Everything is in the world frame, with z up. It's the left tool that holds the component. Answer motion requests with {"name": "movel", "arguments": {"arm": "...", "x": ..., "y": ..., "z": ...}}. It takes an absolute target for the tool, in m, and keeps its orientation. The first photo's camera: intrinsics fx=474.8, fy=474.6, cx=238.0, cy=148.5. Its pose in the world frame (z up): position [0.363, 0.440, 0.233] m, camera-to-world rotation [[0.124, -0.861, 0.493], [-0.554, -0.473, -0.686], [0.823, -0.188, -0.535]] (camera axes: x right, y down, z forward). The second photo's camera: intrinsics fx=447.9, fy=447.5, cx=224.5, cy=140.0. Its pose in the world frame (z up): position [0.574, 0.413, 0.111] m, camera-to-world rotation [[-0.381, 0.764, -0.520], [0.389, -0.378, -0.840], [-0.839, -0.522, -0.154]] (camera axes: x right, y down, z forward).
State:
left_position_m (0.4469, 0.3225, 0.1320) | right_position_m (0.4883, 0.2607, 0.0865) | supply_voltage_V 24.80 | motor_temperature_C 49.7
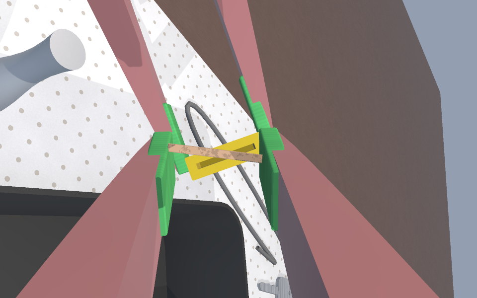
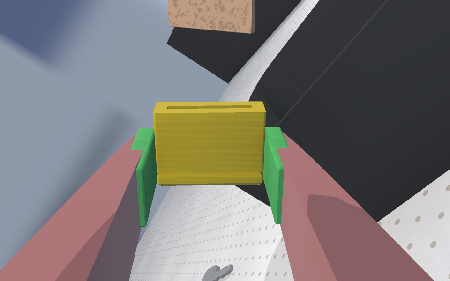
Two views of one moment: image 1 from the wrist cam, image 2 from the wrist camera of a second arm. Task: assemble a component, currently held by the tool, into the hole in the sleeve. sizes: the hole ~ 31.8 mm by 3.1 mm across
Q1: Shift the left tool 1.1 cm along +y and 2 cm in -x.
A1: {"name": "movel", "arguments": {"arm": "left", "x": 0.4269, "y": 0.3335, "z": 0.1320}}
